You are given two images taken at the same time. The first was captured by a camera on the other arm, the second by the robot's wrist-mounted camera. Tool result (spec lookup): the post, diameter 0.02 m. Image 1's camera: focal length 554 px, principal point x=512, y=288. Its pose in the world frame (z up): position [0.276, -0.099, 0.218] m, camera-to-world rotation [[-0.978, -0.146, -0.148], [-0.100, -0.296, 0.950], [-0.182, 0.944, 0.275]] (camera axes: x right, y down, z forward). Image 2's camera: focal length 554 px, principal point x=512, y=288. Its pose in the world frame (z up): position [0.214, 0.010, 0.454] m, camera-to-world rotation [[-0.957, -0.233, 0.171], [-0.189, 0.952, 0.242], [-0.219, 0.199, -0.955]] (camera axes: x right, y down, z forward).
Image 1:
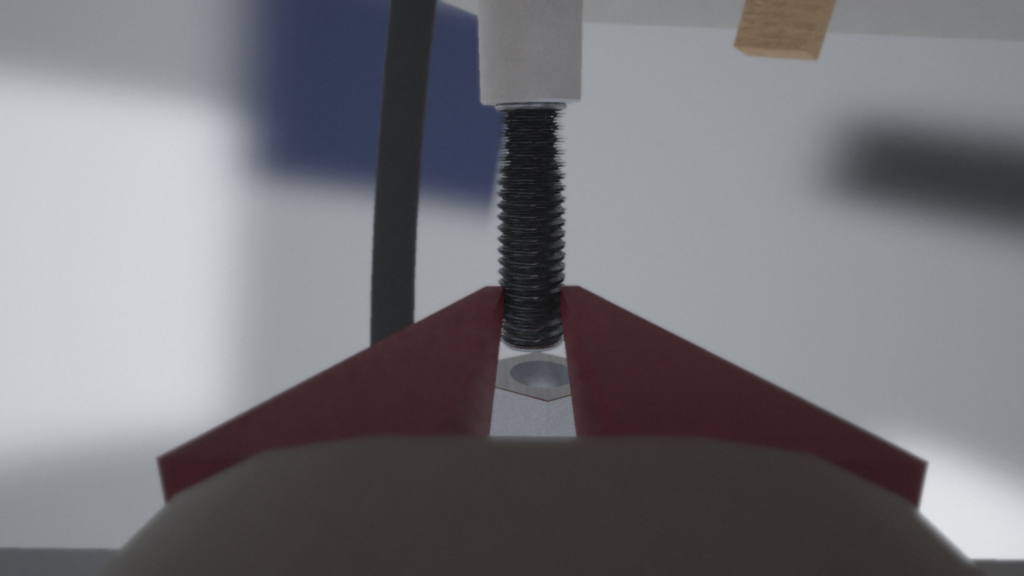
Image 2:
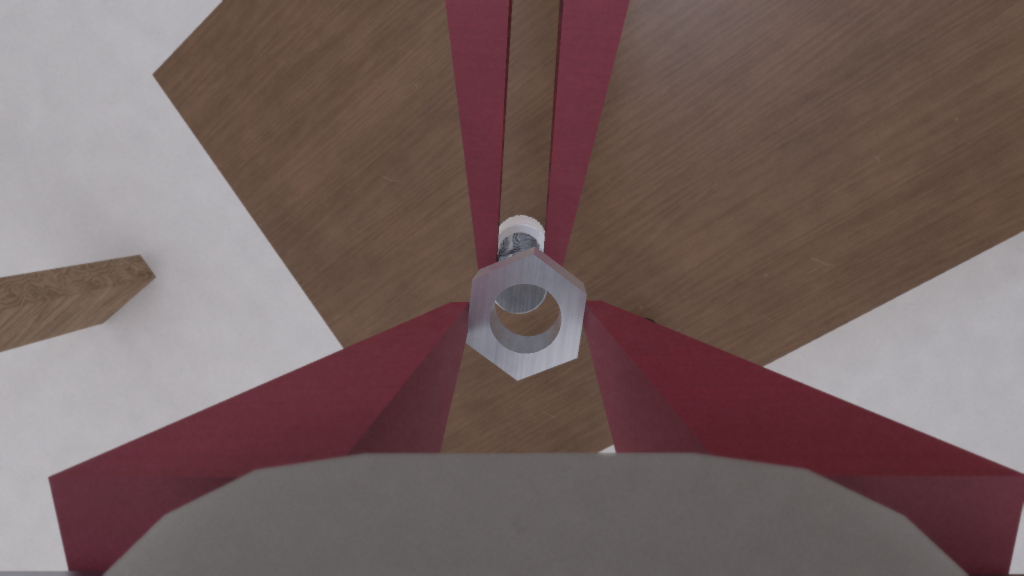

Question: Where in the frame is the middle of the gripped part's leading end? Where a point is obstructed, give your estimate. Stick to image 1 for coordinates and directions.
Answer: x=542, y=373

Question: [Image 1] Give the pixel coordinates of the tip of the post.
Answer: x=532, y=340

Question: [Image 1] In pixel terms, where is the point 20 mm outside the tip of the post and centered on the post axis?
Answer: x=532, y=400

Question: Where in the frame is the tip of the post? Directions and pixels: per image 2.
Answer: x=518, y=286

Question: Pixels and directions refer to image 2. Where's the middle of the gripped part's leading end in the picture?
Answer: x=527, y=304

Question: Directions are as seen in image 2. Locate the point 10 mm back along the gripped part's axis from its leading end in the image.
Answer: x=526, y=312

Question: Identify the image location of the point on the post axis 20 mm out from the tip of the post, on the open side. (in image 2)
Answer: x=517, y=301

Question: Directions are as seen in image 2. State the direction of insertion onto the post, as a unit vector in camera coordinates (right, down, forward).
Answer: [0.02, -0.22, 0.97]

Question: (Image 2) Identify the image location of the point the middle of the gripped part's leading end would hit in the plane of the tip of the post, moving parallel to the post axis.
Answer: x=527, y=295

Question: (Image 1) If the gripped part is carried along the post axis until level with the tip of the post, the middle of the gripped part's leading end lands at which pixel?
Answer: x=542, y=336

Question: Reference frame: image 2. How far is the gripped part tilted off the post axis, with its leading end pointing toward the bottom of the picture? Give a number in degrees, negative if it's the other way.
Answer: +1.0

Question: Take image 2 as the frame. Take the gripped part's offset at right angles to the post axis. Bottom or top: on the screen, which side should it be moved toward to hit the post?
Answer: top
